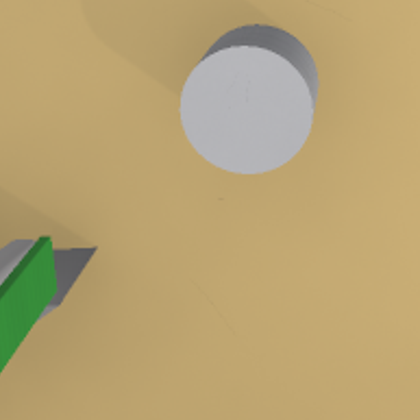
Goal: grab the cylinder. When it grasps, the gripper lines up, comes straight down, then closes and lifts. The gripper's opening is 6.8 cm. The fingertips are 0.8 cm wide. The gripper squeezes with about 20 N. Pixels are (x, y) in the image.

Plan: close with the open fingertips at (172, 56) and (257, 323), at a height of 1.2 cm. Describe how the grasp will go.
A finger catches its edge, and pushes it aside.
